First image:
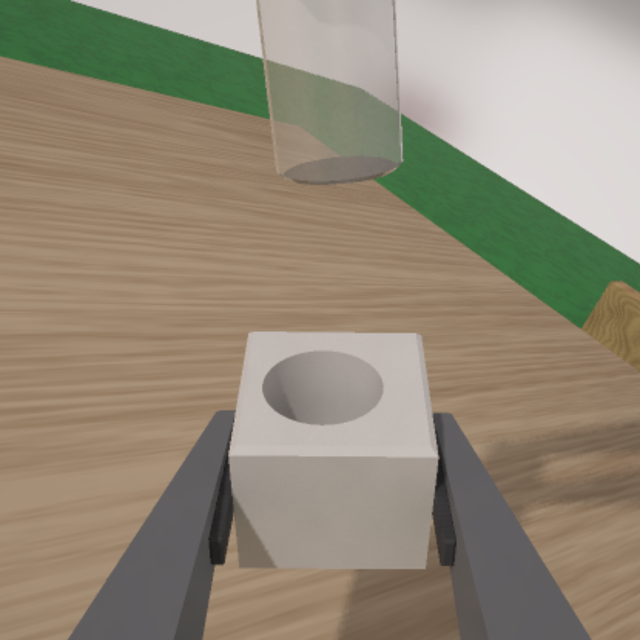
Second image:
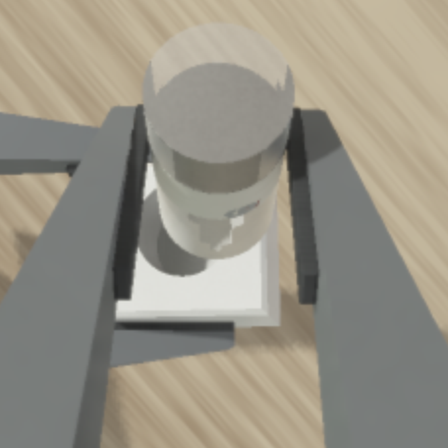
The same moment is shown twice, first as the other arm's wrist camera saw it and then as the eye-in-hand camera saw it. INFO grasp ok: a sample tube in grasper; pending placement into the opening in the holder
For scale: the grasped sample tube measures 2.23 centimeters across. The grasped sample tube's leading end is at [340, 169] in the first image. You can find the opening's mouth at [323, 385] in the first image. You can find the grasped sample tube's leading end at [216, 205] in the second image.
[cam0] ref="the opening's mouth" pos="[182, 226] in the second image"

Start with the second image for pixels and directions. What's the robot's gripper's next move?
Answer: Tilt the sample tube's back end 9° left and 6° down in the image, pivoting on its leading end. Shift the sample tube 0.0138 m left and 0.0028 m up in the image. Then guide it straight in.
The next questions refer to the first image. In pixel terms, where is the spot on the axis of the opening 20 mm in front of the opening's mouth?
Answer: [323, 295]
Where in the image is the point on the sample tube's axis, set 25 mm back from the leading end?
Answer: [327, 15]
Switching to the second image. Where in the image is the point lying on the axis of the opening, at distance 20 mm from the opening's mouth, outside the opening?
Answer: [165, 210]
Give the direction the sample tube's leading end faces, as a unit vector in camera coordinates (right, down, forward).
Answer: [0.01, 0.40, 0.92]
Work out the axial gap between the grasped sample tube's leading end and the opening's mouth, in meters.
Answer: 0.0376 m
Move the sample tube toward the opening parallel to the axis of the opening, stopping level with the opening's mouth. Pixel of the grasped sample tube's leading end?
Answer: [241, 236]
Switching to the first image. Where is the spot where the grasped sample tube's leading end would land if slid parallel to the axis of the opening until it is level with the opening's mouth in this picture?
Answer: [337, 344]
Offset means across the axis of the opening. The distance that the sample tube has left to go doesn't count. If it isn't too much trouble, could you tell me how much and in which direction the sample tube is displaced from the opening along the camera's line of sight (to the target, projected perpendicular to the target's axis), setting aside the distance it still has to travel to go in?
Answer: 13.8 mm away from the camera
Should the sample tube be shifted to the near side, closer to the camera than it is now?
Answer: Yes
